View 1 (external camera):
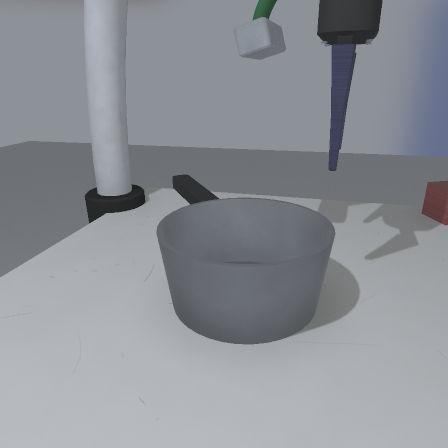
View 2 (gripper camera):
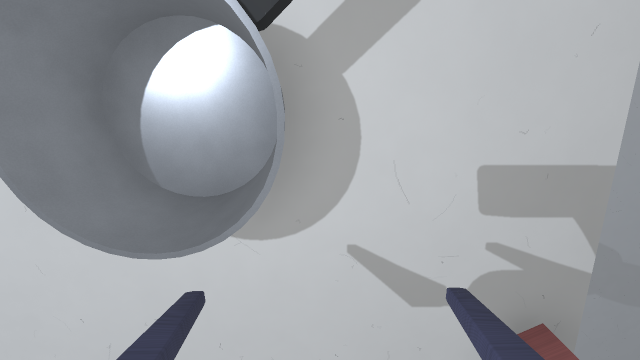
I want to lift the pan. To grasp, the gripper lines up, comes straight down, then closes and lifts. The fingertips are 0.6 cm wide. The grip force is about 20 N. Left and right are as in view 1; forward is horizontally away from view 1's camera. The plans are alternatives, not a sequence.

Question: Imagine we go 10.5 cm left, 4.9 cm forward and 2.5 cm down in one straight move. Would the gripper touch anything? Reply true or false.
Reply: false

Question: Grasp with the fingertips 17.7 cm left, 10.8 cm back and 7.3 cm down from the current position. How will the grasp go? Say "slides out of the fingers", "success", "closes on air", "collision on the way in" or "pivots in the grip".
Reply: collision on the way in

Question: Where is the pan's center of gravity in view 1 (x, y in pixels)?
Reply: (240, 266)

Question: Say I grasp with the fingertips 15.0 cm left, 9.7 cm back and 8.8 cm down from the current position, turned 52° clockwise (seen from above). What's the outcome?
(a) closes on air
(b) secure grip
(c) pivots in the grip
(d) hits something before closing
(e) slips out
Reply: b
